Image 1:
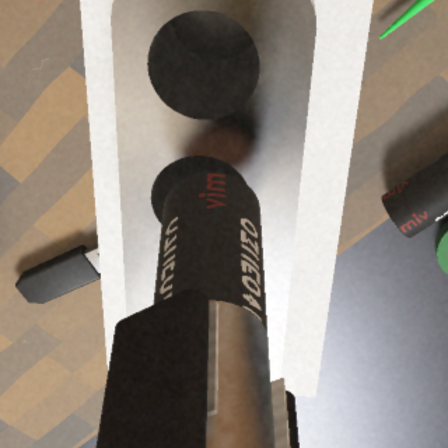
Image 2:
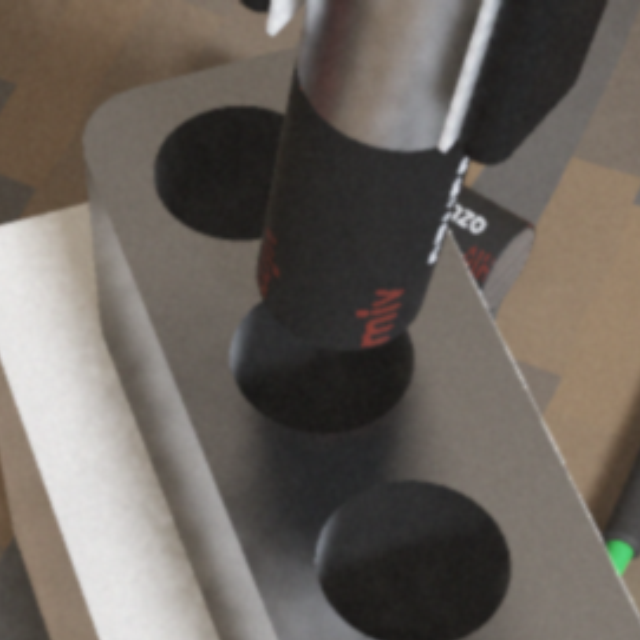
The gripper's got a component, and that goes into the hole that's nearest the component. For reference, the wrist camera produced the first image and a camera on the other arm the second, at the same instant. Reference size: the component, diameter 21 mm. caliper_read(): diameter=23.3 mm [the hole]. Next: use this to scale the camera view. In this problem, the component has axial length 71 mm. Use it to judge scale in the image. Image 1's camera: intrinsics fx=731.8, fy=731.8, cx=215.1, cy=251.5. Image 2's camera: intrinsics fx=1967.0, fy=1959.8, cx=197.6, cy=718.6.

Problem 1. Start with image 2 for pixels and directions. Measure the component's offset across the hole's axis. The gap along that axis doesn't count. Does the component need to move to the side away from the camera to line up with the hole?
No
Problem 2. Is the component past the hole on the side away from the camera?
Yes
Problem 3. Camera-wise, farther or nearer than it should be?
Farther
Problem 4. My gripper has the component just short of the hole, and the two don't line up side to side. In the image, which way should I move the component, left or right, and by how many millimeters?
Left, 1.6 mm
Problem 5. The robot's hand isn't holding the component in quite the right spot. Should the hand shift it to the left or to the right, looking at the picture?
It should shift it to the left.
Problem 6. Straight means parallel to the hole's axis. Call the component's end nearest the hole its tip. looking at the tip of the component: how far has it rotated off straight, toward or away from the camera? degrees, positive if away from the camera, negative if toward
+4°
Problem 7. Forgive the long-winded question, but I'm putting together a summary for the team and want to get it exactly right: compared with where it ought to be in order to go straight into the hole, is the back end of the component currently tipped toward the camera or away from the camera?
Toward
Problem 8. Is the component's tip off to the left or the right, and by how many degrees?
The left, 6°
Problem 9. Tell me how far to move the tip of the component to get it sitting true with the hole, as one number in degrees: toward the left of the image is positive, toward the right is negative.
-6°
